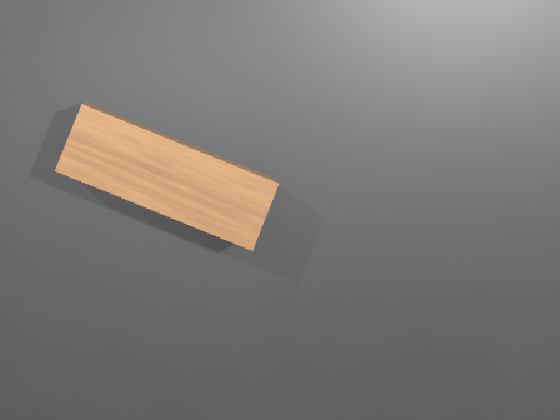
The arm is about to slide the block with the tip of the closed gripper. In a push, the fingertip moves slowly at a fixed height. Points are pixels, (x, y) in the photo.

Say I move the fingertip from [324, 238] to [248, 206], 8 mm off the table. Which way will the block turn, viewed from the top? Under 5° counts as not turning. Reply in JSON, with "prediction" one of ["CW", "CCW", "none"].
{"prediction": "none"}

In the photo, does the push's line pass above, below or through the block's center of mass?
Through it

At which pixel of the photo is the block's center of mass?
[165, 173]

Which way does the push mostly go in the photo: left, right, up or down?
left
